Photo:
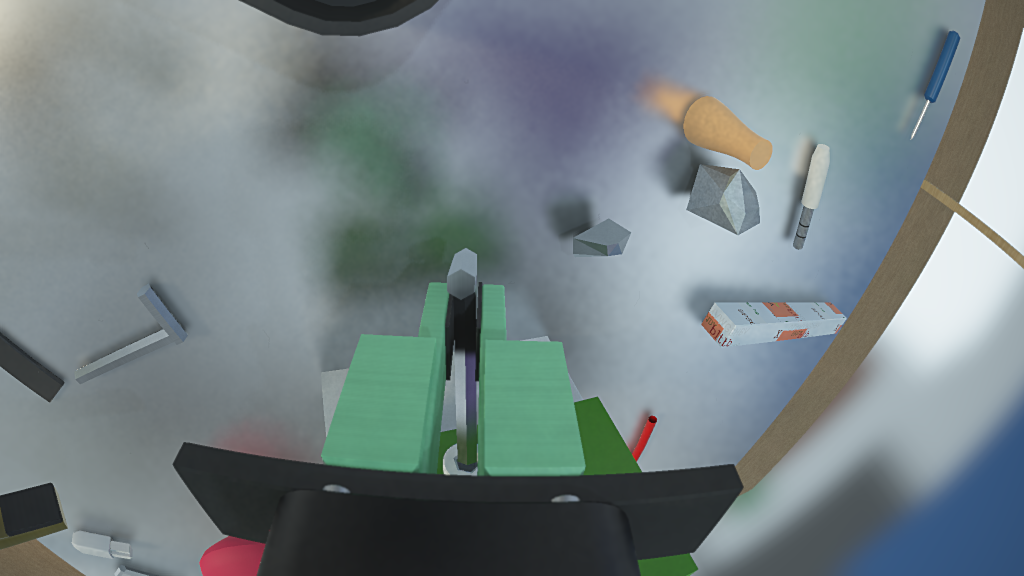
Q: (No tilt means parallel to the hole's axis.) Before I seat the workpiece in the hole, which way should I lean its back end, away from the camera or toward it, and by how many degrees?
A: Toward the camera, by 23 degrees.

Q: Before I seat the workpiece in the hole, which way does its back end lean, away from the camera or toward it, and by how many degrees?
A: Away from the camera, by 23 degrees.

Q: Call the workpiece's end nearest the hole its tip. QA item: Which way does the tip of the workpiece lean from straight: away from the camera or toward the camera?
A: The tip leans 23° toward the camera.

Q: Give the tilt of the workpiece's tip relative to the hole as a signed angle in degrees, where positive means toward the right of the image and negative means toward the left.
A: +4°

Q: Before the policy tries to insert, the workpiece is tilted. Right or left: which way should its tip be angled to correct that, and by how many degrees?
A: Left, 4 degrees

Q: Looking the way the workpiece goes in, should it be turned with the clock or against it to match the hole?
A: Against it

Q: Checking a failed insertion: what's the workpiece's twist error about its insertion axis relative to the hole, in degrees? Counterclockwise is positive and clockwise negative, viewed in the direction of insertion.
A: -18°
